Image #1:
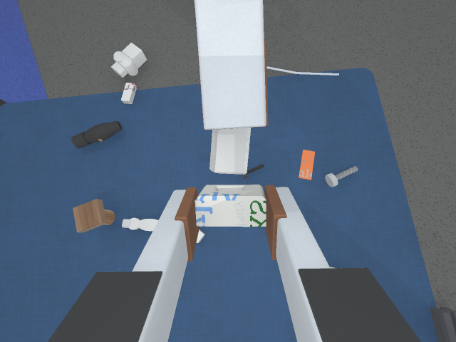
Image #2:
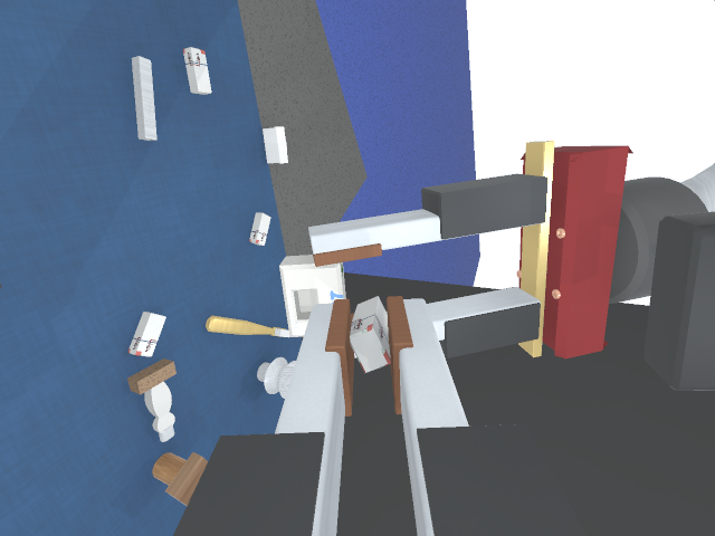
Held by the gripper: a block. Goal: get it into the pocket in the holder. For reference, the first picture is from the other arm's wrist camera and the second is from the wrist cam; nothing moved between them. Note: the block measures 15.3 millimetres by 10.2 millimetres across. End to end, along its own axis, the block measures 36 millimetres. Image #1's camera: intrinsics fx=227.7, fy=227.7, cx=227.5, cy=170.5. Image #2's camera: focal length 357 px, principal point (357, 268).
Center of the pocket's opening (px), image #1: (229, 188)
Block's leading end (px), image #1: (227, 172)
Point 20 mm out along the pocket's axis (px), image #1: (228, 156)
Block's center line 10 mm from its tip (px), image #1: (229, 151)
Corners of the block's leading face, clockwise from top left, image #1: (211, 170), (237, 172), (244, 174), (215, 173)
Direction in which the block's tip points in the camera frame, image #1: [-0.08, 0.99, 0.10]
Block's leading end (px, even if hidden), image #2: (375, 314)
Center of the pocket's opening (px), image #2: (305, 306)
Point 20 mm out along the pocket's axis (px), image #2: (298, 325)
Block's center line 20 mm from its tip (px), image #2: (371, 332)
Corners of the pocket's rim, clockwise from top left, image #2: (292, 292), (315, 291), (318, 320), (296, 321)
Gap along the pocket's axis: 16.7 mm
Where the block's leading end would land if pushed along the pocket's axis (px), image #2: (374, 299)
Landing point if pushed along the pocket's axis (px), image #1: (228, 206)
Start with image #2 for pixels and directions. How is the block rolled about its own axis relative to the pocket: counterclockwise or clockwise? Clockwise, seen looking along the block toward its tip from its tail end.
Counterclockwise
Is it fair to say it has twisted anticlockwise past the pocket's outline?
Yes
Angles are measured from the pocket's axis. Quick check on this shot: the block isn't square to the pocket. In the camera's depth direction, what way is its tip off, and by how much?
Away from the camera, 5°
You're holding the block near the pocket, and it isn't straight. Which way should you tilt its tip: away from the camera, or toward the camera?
toward
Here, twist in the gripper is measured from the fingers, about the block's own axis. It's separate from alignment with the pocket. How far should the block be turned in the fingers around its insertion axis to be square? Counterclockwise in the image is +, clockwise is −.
-22°
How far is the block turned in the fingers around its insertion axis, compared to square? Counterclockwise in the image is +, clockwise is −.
22°
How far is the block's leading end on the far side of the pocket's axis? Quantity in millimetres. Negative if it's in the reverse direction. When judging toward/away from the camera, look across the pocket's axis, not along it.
-9.8
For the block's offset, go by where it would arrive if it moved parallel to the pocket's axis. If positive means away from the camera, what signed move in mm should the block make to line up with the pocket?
+9.8 mm
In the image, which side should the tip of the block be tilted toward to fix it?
Left
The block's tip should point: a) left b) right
a
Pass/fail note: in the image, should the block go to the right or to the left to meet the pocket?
To the left
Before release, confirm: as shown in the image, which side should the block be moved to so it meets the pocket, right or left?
Left
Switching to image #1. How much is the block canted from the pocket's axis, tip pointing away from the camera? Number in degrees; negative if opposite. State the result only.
-4
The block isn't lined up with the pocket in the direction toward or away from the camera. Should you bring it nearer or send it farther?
Farther
